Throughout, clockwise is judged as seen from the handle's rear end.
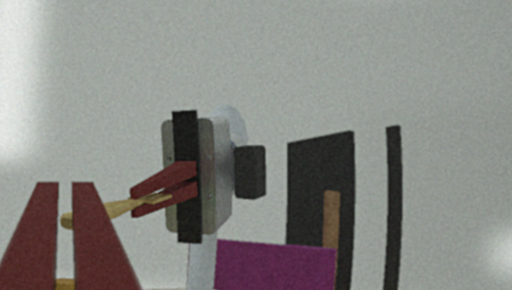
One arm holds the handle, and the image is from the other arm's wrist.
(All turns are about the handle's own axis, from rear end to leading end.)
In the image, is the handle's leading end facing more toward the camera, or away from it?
Toward
